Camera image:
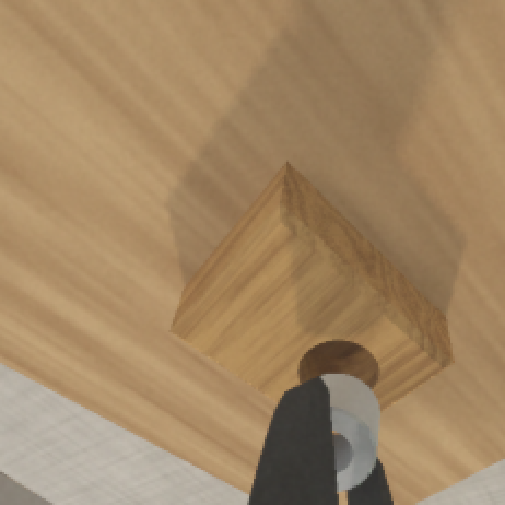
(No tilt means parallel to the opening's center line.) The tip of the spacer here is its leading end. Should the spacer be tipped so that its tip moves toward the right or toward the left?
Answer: Its tip should move toward the left.
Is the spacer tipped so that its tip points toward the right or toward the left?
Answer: Its tip points toward the right.
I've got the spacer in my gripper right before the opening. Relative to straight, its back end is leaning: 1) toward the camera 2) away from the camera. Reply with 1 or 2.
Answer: 1
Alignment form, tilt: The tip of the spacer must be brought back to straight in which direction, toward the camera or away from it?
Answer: The tip must be brought back 20° toward the camera.
